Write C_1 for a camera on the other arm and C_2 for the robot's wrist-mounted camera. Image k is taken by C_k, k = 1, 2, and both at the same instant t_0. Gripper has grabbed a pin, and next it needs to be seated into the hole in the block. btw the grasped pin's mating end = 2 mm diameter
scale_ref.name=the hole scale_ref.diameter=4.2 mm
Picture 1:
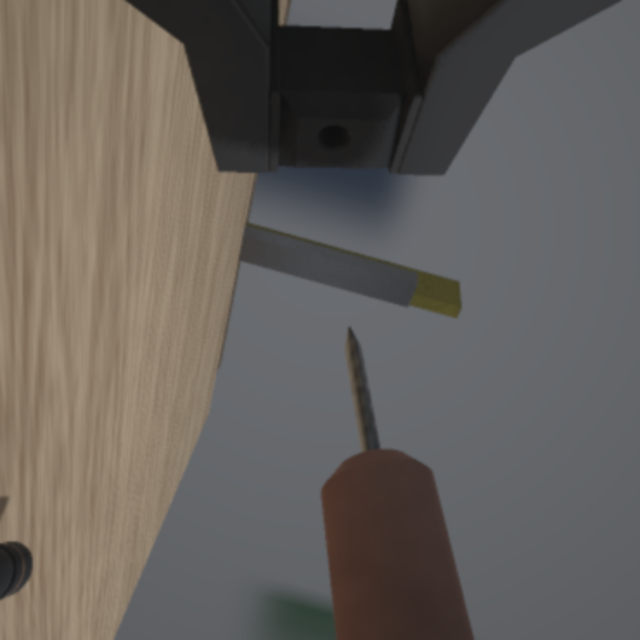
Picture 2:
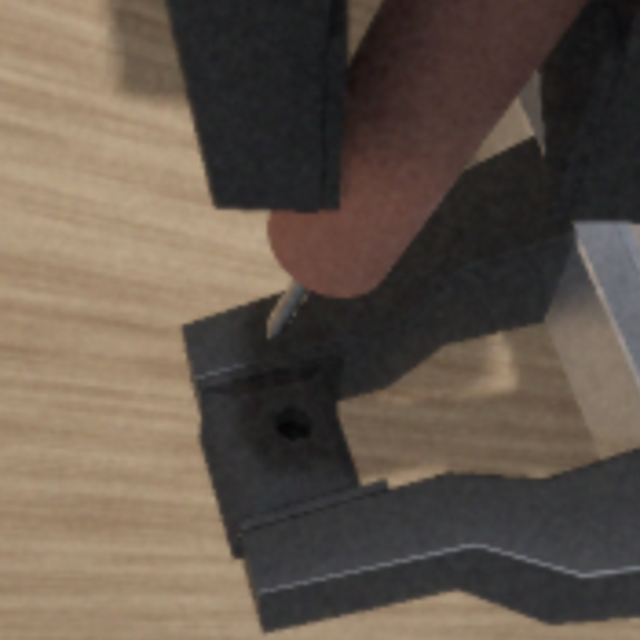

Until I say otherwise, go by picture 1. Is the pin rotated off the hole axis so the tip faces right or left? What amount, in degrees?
Left, 4°
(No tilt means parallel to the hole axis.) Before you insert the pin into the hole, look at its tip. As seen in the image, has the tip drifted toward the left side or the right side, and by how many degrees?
The left side, 4 degrees
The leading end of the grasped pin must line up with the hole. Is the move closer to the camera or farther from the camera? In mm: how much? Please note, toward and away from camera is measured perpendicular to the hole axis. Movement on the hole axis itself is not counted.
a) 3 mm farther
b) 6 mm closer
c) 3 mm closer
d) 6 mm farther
b
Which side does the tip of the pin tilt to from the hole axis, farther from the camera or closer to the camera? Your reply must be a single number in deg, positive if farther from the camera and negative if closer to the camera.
+9
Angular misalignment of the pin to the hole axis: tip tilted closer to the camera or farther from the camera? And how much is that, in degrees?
Farther, 9°
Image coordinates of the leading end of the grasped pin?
[349, 327]
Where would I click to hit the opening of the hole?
[333, 138]
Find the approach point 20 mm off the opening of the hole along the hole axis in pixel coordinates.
[343, 265]
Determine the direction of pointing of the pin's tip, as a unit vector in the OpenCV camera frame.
[-0.13, -0.69, 0.71]
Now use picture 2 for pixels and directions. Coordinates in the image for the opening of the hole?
[294, 422]
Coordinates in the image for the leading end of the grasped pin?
[267, 338]
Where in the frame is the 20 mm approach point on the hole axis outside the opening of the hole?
[318, 340]
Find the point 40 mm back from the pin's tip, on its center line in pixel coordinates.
[430, 80]
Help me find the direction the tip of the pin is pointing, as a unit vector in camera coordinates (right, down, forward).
[-0.37, 0.42, 0.83]
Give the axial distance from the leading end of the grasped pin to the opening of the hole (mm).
25 mm
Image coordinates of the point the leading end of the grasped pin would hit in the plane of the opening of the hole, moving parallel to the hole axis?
[244, 441]
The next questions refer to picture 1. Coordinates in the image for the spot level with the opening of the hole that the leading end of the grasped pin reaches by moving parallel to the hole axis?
[336, 168]
